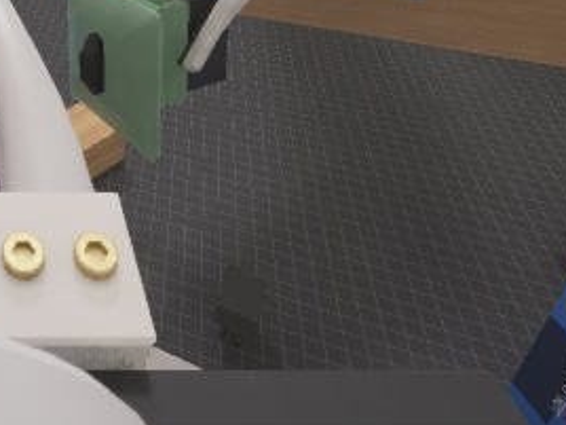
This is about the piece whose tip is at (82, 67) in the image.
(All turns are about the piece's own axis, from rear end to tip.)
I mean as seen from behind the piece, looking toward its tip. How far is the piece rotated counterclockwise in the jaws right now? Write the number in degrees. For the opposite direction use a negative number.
-7
